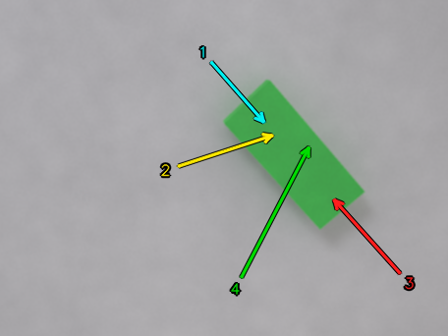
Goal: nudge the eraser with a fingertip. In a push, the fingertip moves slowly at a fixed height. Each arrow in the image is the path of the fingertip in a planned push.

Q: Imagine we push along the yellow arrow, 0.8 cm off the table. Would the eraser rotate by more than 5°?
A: Yes.
